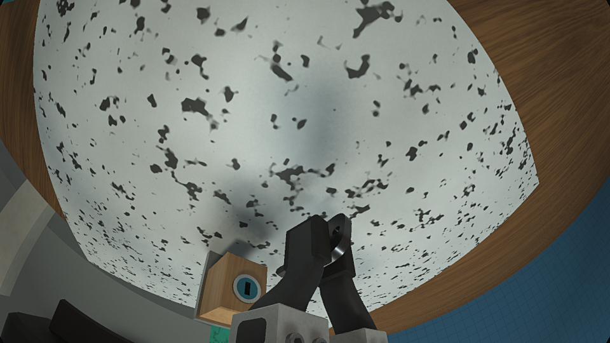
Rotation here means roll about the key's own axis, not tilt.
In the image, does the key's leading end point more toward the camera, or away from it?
Away
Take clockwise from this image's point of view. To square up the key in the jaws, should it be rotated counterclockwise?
Yes
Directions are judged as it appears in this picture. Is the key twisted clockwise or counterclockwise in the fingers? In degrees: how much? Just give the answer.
Clockwise, 14°
